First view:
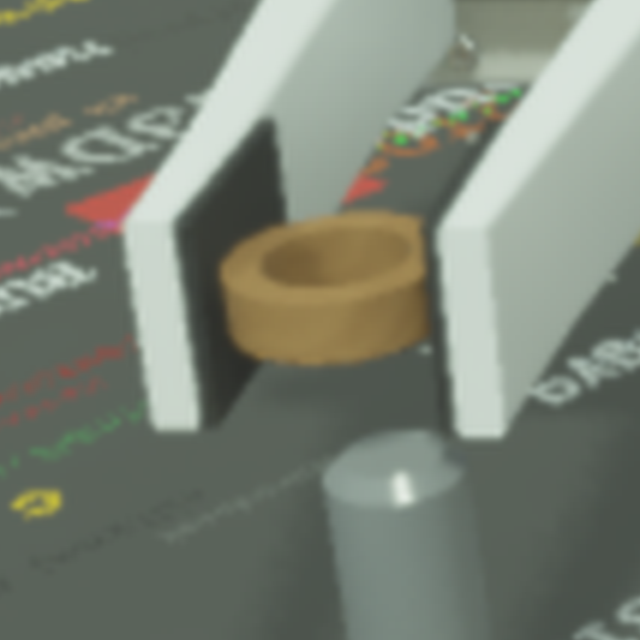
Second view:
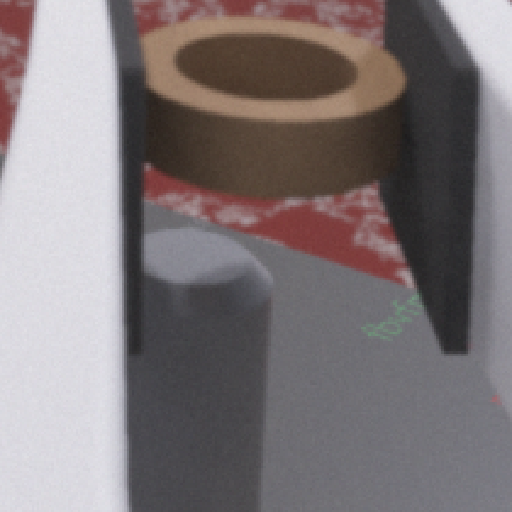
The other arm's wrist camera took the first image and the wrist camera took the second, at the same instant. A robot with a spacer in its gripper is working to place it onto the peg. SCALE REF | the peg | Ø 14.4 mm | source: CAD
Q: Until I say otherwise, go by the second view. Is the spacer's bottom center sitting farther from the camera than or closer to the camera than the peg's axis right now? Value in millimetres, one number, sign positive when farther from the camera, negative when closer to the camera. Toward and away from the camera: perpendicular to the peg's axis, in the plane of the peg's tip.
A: -4.7
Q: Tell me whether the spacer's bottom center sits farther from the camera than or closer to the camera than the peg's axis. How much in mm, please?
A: Closer, 4.7 mm
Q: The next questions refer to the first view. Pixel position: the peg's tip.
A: [393, 453]
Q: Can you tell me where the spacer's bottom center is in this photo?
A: [345, 317]
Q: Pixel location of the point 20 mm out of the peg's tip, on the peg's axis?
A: [367, 274]
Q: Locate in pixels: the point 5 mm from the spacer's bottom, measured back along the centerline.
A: [338, 272]
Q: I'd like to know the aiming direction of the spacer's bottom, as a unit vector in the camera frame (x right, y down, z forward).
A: [0.03, 0.91, 0.42]
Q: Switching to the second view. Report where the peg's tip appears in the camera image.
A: [189, 256]
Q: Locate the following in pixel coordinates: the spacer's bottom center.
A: [261, 142]
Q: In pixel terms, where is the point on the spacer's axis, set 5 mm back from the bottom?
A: [264, 85]
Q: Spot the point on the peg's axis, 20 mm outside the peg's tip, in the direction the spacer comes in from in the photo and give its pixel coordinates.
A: [201, 33]
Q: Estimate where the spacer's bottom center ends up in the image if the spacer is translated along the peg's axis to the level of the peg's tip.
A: [253, 287]
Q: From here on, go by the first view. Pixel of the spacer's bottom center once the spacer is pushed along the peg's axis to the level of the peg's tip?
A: [361, 429]
